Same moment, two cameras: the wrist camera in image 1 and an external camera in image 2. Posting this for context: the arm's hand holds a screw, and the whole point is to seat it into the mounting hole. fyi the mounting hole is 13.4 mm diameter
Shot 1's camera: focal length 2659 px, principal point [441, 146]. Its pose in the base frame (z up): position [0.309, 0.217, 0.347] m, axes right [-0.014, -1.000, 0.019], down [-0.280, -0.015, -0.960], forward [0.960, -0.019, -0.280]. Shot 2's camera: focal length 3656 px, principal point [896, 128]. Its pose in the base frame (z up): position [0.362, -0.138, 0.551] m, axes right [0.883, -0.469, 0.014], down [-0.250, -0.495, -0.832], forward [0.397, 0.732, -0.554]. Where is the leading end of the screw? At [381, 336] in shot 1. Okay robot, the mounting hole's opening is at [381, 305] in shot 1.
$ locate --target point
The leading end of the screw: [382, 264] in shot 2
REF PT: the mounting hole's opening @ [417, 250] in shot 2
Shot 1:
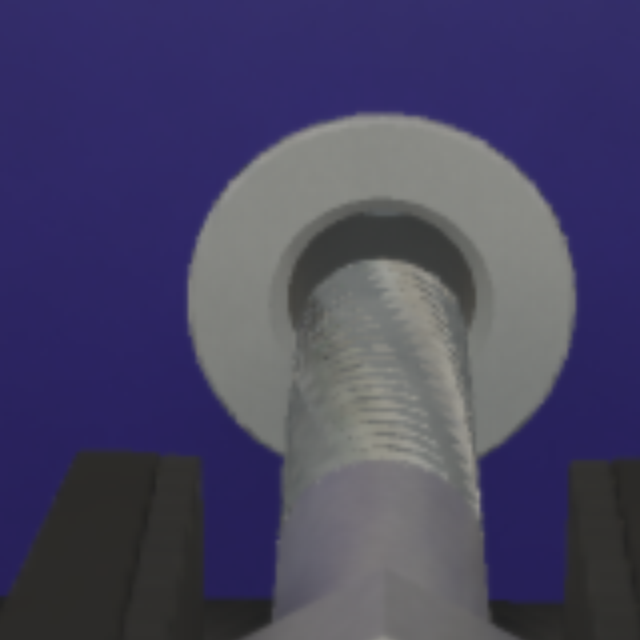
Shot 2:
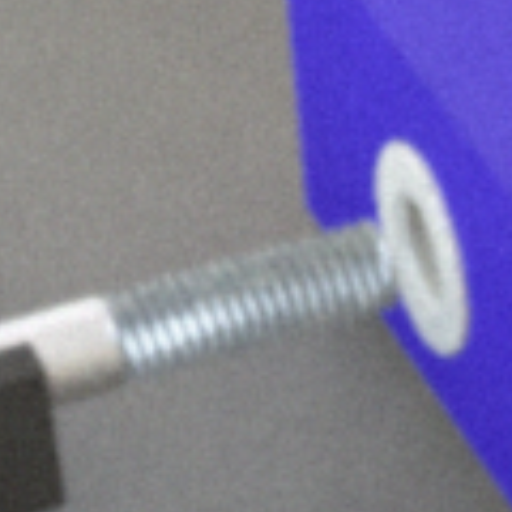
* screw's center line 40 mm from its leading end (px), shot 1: [380, 590]
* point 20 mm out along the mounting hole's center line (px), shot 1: [379, 411]

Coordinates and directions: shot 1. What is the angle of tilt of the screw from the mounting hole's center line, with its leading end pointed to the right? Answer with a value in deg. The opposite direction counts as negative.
0
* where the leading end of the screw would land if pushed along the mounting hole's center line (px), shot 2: [417, 254]
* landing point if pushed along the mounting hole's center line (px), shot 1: [381, 312]
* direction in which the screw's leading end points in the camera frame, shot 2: [0.88, -0.25, 0.40]
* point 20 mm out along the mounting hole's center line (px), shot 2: [265, 293]

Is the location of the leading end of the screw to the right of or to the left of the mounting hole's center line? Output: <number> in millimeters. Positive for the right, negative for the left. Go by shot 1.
0.0
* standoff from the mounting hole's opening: 4.7 mm
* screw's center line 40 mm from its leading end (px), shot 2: [71, 353]

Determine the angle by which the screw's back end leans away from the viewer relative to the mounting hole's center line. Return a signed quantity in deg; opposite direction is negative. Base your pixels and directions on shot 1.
0

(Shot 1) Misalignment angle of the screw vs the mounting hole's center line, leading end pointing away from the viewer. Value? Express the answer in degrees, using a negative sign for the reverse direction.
0
